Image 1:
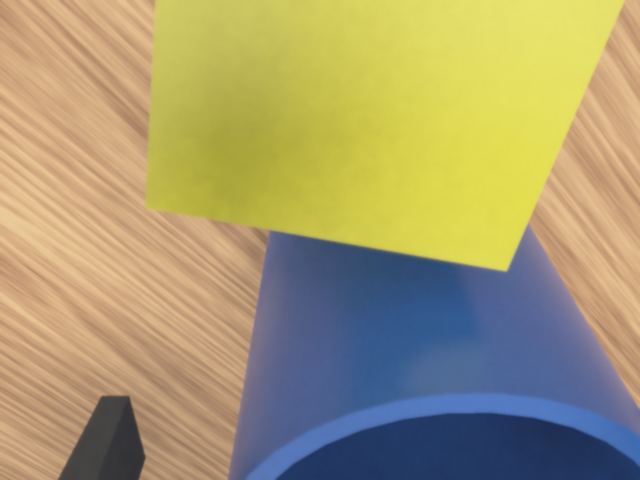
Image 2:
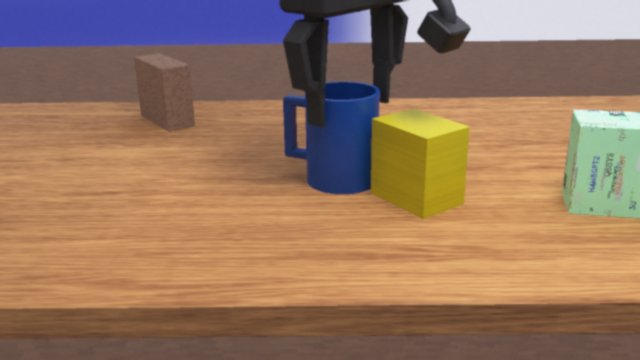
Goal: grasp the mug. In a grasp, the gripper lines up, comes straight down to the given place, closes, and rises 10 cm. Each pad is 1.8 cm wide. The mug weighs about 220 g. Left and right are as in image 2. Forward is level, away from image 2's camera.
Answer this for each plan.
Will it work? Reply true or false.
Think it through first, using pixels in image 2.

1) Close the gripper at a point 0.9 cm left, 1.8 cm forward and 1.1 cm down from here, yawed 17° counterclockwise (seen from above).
Open fingertips: [321, 132] and [358, 105]
Their height above the table: 6.1 cm
Way in: a finger hits the mug at [327, 100].
Answer: false
